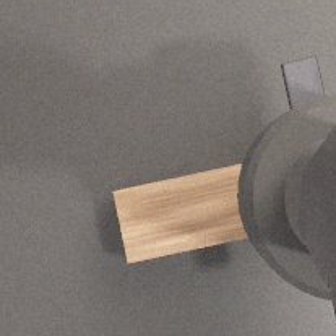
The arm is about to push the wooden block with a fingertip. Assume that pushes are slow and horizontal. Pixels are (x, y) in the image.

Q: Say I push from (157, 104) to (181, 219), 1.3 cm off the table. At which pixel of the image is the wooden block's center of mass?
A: (194, 210)

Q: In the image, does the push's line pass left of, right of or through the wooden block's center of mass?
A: Left of it

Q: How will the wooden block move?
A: It slides, and turns counterclockwise by about 25° (seen from above).
